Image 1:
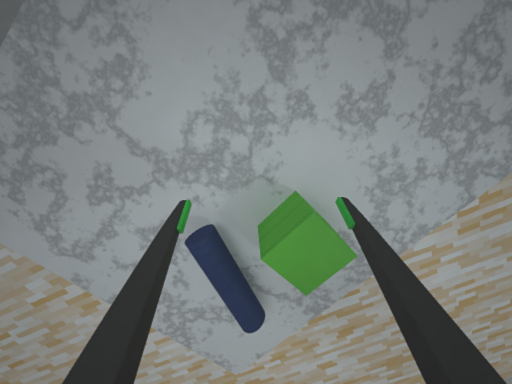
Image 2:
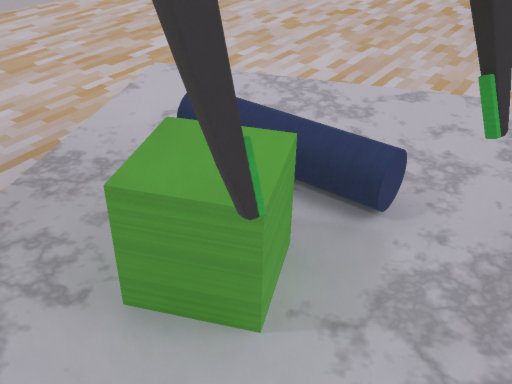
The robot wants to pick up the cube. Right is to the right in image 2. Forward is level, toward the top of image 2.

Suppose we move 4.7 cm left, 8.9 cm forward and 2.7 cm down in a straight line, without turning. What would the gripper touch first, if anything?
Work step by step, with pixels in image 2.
Path of the gripper's tip: [390, 172] to [250, 124]
Height above the table: 7.1 cm to 4.3 cm
After 4.2 cm, a finger hits the cube at [201, 181].
Answer: The cube
